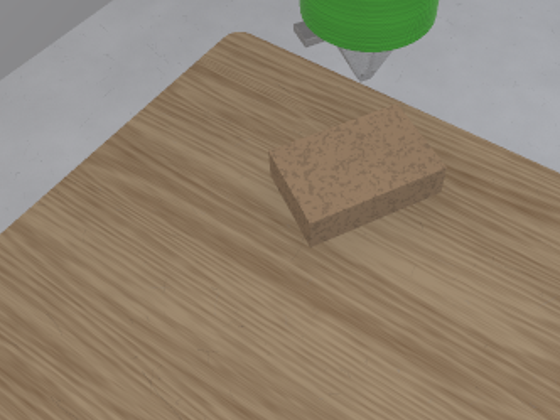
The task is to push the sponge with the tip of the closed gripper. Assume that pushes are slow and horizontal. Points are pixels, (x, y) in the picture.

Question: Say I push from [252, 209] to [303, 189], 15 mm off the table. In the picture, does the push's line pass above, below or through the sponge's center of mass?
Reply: Through it

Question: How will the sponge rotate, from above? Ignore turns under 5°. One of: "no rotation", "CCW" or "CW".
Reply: no rotation
